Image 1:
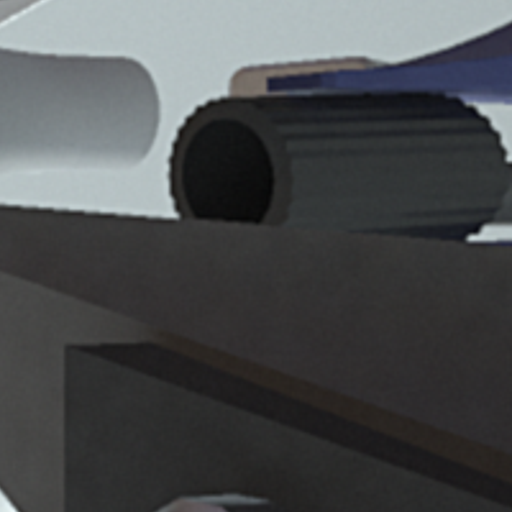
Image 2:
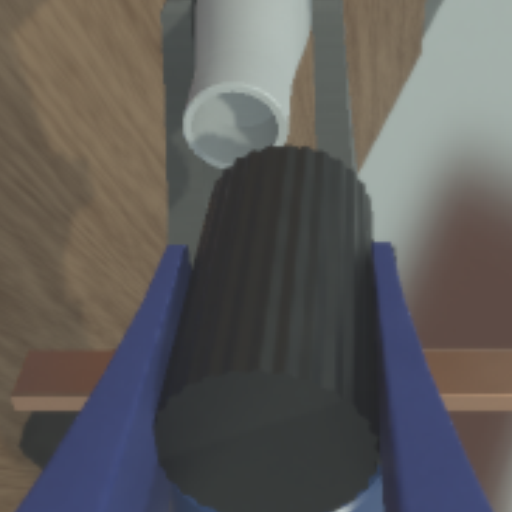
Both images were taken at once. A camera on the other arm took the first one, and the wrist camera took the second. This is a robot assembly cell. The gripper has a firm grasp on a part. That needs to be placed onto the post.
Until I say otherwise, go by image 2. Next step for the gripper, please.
Swing the part's rear end 2.4 degrees right, pivoting on its leading end. Shift the part 8 mm left and 3 mm towards the camera. Then push it straight on.
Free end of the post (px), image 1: (121, 114)
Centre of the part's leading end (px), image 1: (225, 178)
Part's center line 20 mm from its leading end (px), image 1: (360, 172)
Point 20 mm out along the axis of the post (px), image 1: (257, 117)
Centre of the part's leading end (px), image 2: (290, 211)
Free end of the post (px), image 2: (234, 129)
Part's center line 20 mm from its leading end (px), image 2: (275, 350)
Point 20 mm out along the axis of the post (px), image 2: (216, 236)
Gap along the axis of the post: 11 mm
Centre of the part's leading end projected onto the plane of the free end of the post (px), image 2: (293, 153)
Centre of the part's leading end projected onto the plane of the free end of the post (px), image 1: (143, 177)
